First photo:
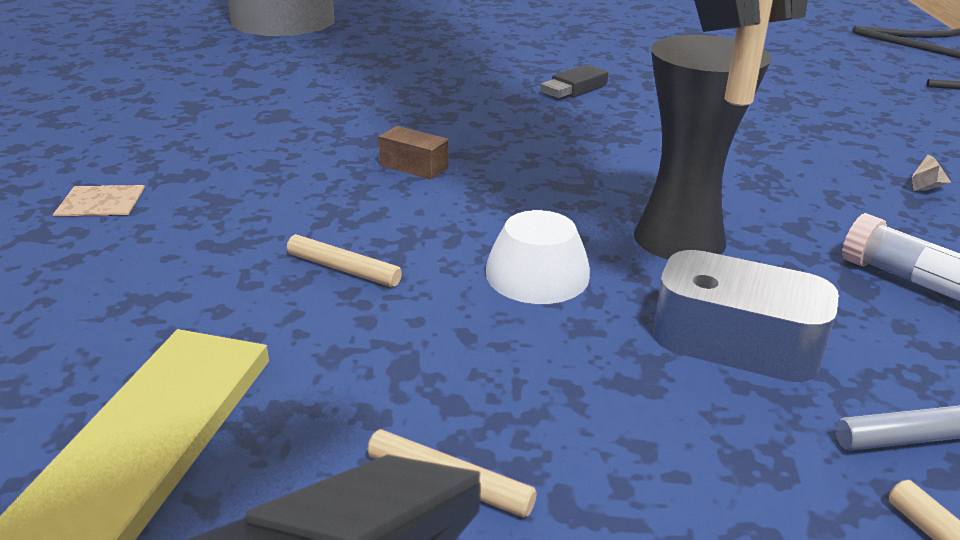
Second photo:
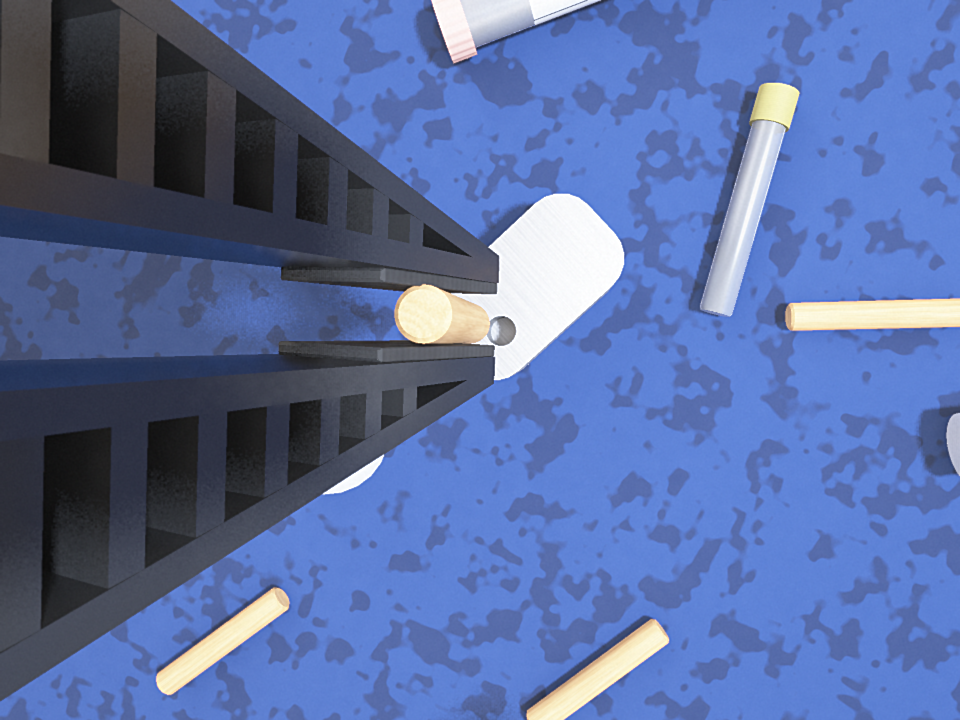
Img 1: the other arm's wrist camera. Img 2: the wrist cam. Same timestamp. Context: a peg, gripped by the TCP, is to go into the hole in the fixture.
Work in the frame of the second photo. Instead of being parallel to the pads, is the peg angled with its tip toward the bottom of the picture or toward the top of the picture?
down
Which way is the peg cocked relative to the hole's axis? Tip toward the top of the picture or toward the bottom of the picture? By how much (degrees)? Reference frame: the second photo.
0 deg
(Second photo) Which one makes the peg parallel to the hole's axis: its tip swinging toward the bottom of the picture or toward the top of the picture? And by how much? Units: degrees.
0 deg
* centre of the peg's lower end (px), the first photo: [738, 101]
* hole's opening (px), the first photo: [705, 281]
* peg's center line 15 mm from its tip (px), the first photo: [747, 52]
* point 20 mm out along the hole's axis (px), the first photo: [715, 230]
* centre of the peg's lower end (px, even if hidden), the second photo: [470, 323]
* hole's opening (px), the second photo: [501, 330]
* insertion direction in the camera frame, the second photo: [0.11, -0.01, 0.99]
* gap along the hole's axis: 64.0 mm
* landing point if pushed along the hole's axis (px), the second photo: [499, 330]
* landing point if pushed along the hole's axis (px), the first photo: [704, 280]
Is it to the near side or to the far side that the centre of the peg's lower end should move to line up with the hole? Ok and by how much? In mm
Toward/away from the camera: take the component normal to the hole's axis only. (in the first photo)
0.5 mm to the near side
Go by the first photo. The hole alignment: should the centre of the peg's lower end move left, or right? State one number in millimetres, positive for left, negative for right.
-0.4
